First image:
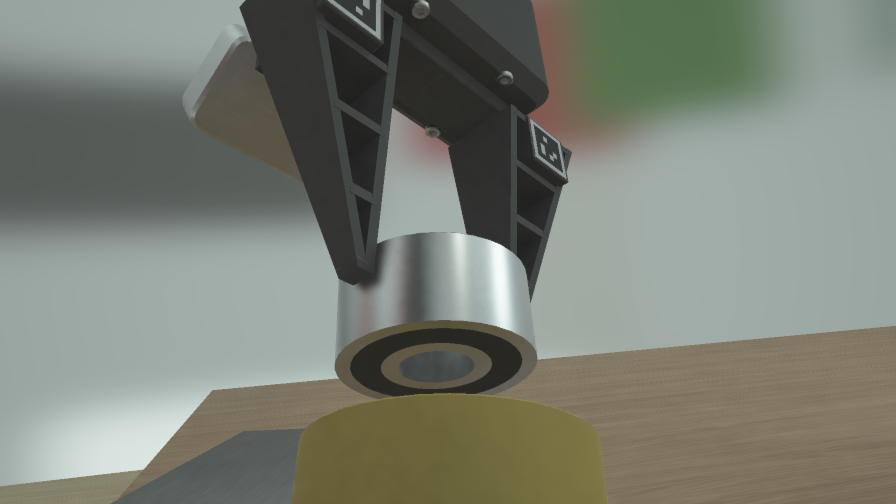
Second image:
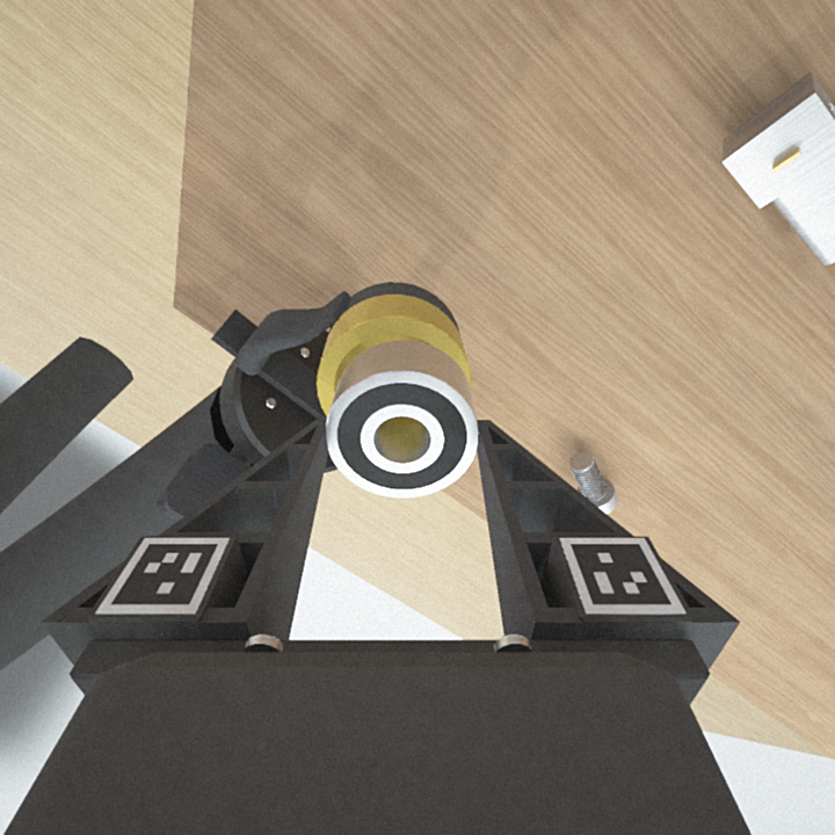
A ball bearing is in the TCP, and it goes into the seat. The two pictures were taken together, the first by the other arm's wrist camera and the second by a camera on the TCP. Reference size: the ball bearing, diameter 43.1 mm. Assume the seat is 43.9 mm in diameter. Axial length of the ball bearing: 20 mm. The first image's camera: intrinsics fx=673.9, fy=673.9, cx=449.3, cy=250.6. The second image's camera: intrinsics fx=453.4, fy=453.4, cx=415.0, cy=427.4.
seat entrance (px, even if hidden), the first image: (449, 449)
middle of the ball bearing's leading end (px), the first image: (436, 367)
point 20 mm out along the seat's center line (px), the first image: (449, 352)
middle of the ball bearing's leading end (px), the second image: (403, 403)
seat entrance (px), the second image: (395, 390)
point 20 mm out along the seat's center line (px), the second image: (395, 422)
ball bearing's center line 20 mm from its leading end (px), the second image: (402, 439)
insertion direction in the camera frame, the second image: [-0.04, -0.58, 0.82]
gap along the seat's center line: 19.6 mm
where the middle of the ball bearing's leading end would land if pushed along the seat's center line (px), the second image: (402, 374)
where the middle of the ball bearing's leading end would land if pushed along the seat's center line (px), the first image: (435, 459)
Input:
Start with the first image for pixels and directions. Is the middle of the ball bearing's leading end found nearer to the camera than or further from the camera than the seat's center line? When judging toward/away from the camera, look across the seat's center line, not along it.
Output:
further
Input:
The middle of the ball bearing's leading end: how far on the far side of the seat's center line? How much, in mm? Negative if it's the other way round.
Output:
+6.8
